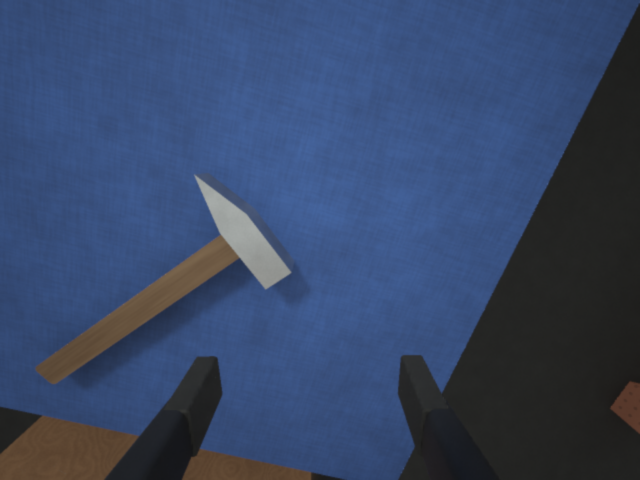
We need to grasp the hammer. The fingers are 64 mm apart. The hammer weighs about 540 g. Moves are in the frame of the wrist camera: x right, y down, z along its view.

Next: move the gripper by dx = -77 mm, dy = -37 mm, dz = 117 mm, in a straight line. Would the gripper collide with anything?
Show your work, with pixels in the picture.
Path of the gripper's tip: (309, 375) to (217, 255)
Height above the table: 156 mm to 34 mm
Nothing is in the way.
Answer: No.

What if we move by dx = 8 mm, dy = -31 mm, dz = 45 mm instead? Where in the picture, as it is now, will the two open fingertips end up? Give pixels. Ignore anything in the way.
(267, 273) and (389, 272)
